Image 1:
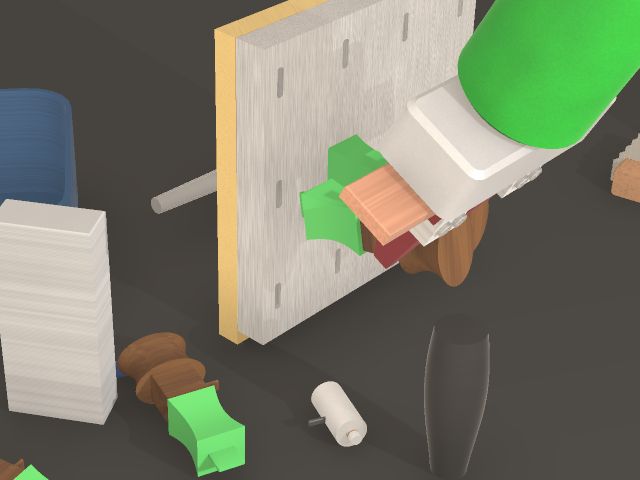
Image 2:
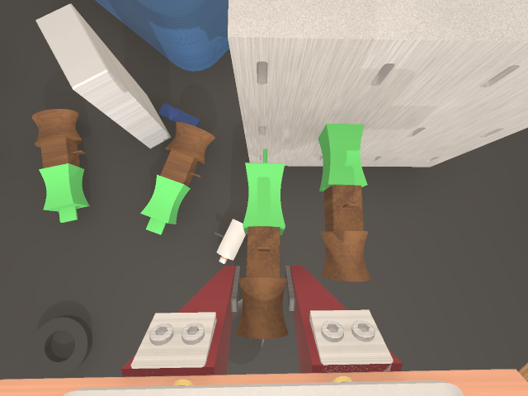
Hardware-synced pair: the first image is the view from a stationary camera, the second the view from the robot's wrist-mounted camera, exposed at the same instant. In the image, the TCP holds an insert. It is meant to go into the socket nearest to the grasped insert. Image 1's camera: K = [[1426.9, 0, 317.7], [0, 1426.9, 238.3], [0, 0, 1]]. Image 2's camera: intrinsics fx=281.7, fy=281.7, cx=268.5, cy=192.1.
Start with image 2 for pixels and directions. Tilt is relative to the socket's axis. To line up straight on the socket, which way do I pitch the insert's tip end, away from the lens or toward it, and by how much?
Toward the lens, 10°
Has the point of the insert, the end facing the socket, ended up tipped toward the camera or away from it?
Away from it
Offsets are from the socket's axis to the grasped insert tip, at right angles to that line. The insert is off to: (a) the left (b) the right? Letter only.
b
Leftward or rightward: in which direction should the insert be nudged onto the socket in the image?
Leftward
